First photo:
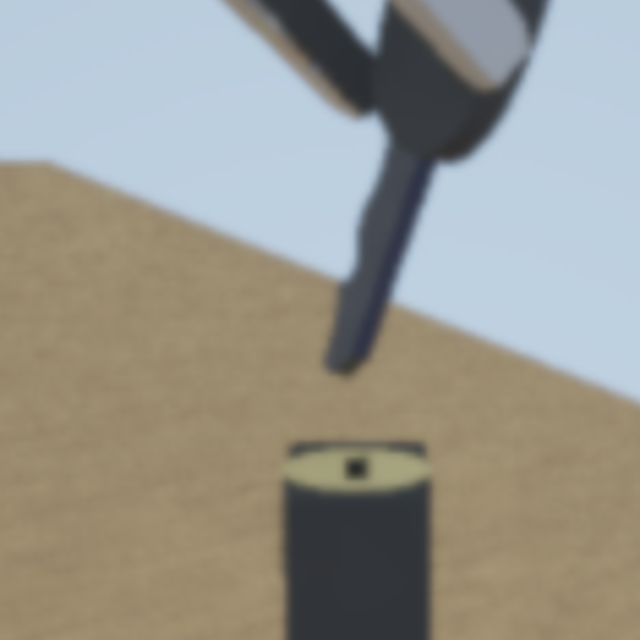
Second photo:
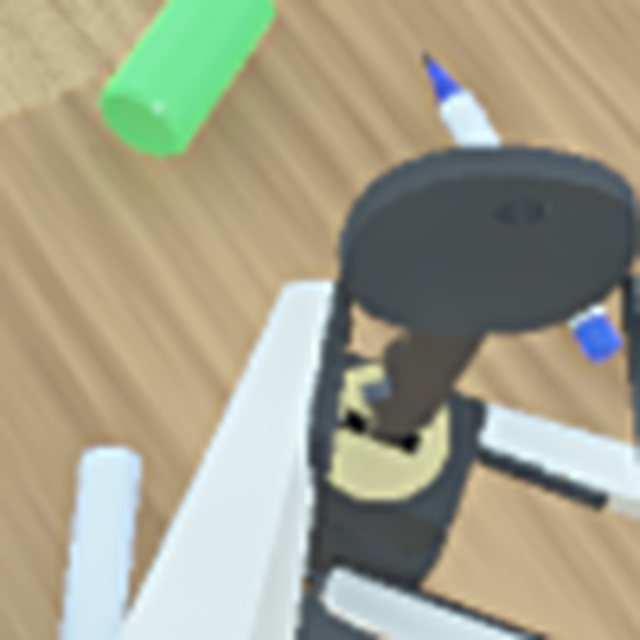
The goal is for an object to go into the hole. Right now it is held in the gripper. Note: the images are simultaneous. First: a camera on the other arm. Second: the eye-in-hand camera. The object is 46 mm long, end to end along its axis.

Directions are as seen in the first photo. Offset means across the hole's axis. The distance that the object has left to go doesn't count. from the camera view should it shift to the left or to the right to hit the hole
to the right
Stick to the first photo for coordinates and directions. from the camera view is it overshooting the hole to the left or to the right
to the left
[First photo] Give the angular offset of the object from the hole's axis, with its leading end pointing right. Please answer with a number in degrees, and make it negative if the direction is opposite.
-19
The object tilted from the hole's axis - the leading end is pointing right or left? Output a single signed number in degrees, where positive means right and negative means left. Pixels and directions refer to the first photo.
-19
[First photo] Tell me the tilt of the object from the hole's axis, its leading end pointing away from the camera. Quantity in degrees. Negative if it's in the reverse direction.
6
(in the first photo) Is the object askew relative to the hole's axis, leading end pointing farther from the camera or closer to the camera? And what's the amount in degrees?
farther, 6°
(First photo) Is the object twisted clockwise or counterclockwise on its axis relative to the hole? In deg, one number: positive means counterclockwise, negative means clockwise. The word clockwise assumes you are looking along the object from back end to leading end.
21
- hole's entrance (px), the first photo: (356, 469)
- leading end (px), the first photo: (335, 371)
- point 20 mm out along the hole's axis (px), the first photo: (355, 251)
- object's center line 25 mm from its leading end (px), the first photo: (427, 102)
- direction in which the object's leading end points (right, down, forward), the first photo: [-0.33, 0.82, 0.46]
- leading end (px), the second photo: (380, 429)
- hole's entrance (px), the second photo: (380, 431)
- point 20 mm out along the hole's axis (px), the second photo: (398, 386)
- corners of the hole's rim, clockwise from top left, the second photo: (345, 406), (424, 435), (416, 457), (337, 428)
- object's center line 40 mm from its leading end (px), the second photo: (515, 203)
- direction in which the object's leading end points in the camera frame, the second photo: [-0.33, 0.56, 0.76]
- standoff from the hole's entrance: 9.2 mm
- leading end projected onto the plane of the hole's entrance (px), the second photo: (373, 448)
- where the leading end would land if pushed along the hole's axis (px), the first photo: (336, 468)
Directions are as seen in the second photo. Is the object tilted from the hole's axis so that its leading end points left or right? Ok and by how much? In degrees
left, 11°
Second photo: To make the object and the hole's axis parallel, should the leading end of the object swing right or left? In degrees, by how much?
right, 11°
